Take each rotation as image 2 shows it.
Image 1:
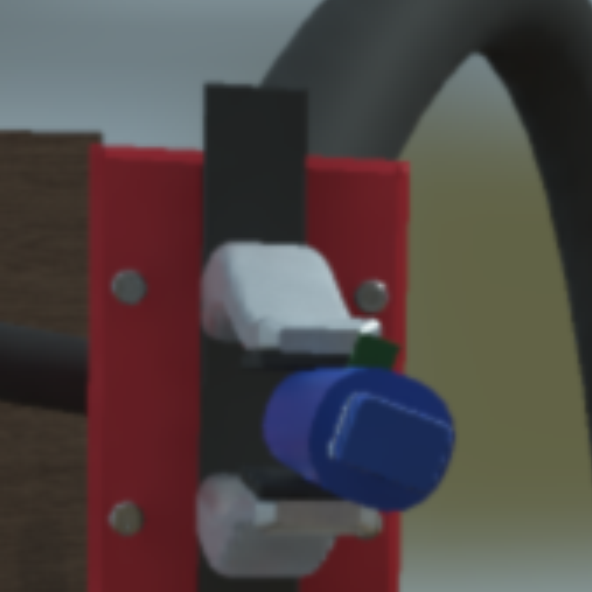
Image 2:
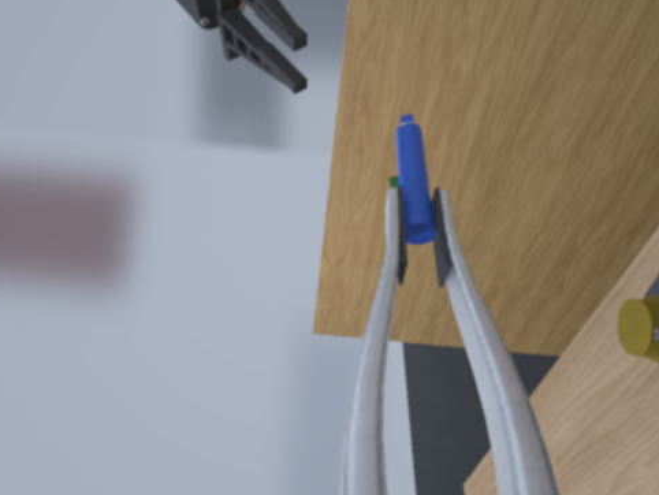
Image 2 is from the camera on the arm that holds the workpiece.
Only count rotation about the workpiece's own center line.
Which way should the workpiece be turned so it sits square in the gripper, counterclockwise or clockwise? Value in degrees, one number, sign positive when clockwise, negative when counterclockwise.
19

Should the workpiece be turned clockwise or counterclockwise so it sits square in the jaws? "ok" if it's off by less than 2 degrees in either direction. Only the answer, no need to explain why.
Clockwise
